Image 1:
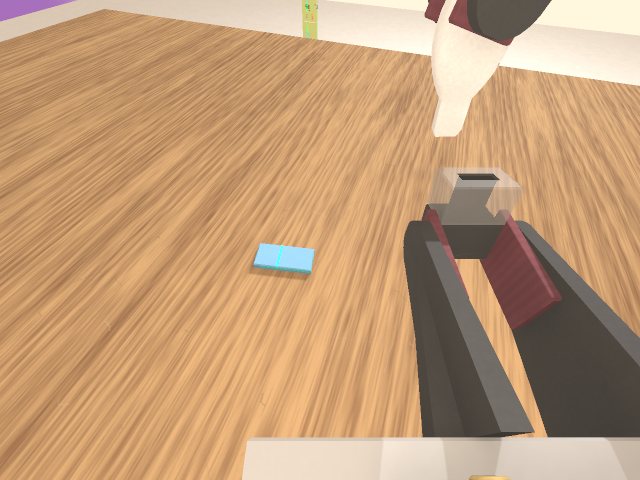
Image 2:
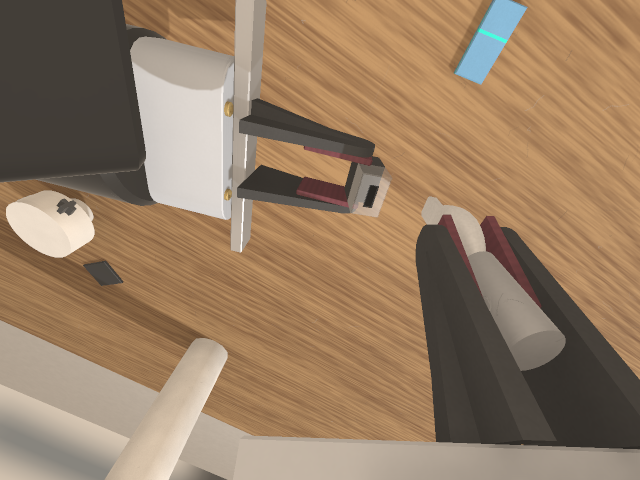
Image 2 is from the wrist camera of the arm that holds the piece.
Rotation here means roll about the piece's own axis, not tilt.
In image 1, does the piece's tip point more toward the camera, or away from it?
away
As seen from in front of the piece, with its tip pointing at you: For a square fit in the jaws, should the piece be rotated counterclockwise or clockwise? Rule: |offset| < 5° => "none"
clockwise
